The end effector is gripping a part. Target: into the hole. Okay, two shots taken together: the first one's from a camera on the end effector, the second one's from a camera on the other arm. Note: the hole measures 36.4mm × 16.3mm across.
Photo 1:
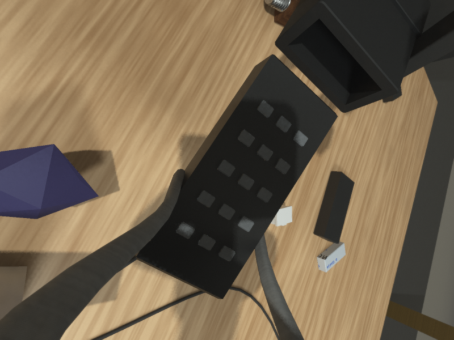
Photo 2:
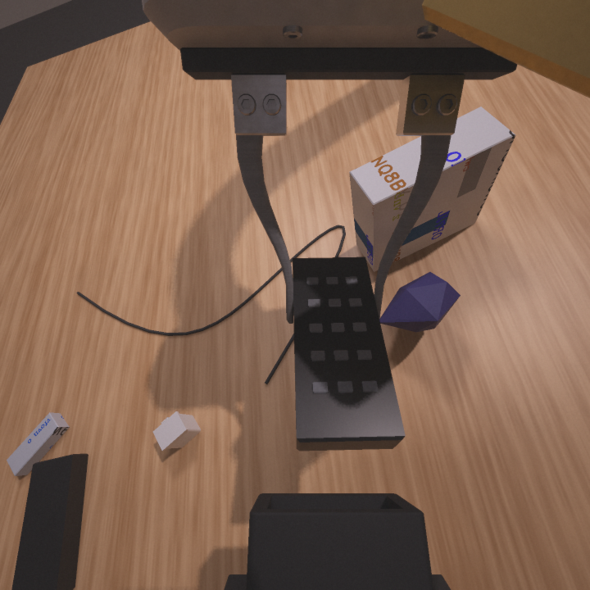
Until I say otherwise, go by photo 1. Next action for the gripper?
Tilt the part's back end 6° to the right and 14° toward the viewer, pivoting on its leading end. Shift the part 9 mm to the right and 2 mm toward the viewer. Then slide it straight in.
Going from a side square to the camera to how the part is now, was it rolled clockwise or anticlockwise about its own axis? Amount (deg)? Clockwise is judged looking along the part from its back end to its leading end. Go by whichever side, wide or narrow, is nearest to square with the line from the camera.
Clockwise, 22°
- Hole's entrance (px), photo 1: (333, 67)
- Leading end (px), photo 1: (297, 88)
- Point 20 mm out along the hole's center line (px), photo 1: (316, 105)
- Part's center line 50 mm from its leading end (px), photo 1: (225, 199)
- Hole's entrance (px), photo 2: (331, 501)
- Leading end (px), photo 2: (348, 445)
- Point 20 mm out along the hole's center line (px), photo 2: (329, 427)
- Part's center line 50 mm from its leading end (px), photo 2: (333, 318)
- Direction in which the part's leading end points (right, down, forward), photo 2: [0.02, 0.79, -0.62]
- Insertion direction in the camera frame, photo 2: [0.00, 0.92, -0.38]
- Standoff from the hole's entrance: 14 mm
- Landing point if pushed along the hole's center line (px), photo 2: (351, 497)
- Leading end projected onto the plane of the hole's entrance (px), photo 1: (310, 63)
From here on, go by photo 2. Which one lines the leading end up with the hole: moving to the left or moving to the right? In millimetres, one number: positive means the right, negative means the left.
-6
